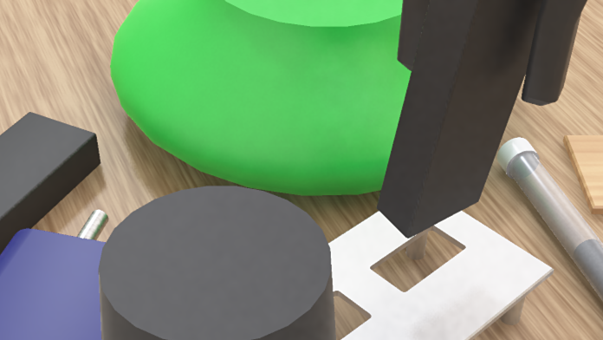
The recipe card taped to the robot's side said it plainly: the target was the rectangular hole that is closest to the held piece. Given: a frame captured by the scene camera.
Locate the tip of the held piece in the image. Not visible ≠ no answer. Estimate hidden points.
(428, 203)

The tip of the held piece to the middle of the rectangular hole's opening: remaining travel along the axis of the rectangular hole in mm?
18.0 mm

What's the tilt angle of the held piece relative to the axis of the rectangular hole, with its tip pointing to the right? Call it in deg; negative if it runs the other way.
-7

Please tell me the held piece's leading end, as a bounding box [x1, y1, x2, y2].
[375, 171, 480, 239]

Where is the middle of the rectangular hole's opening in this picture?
(418, 257)

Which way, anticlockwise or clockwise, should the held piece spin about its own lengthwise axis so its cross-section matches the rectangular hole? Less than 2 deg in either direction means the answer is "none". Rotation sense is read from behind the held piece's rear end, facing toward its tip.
anticlockwise

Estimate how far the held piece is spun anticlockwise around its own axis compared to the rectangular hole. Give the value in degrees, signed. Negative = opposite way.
-6

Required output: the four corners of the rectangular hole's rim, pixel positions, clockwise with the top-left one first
(368, 267), (432, 223), (467, 247), (404, 293)

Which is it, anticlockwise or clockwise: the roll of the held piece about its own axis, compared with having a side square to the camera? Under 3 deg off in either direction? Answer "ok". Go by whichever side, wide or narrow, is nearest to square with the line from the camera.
clockwise

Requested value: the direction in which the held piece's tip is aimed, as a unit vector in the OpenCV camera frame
[-0.18, 0.66, 0.73]

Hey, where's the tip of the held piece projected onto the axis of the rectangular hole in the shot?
(426, 198)

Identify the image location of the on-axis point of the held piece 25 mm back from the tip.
(455, 119)

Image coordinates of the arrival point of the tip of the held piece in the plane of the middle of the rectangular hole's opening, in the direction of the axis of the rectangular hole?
(420, 262)

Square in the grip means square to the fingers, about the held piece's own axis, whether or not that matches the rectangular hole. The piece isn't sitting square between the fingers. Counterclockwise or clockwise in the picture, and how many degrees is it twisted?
Clockwise, 28°

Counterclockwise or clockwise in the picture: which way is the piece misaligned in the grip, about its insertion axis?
clockwise

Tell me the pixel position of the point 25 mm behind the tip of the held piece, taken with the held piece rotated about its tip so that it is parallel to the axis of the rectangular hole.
(441, 110)

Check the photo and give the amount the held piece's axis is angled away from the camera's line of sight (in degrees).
46

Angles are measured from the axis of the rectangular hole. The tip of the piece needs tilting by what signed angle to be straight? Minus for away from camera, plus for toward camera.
+5°

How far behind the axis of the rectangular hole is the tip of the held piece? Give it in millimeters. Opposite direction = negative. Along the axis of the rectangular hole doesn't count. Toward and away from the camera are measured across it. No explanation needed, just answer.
-1.7

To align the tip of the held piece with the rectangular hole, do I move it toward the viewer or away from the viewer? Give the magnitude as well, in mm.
1.7 mm away

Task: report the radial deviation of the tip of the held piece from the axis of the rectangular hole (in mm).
1.8
